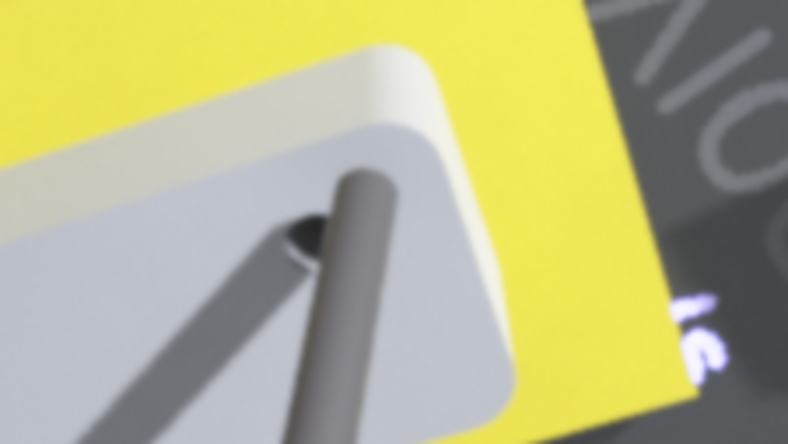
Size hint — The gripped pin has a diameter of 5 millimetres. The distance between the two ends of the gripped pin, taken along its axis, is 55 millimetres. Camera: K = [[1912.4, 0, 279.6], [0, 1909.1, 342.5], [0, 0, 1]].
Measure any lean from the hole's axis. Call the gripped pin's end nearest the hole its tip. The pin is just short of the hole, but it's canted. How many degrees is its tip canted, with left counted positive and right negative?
-6.6°
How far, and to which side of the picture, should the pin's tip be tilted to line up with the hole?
6.6° to the left
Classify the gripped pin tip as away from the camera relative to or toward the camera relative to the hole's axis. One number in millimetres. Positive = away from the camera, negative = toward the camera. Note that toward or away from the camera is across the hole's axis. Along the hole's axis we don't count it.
-5.9
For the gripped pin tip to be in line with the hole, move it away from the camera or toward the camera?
away
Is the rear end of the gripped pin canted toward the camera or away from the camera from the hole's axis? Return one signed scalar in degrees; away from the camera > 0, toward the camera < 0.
16.0
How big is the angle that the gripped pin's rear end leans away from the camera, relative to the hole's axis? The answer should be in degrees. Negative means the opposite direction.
16.0
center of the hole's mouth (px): (317, 243)
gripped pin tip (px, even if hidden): (367, 190)
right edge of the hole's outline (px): (350, 243)
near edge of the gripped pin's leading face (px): (366, 169)
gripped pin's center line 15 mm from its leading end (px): (342, 317)
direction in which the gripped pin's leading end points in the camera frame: [0.15, -0.67, 0.73]
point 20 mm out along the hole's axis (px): (312, 354)
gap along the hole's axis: 3.2 mm
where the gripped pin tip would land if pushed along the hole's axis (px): (366, 175)
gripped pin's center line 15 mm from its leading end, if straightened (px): (368, 269)
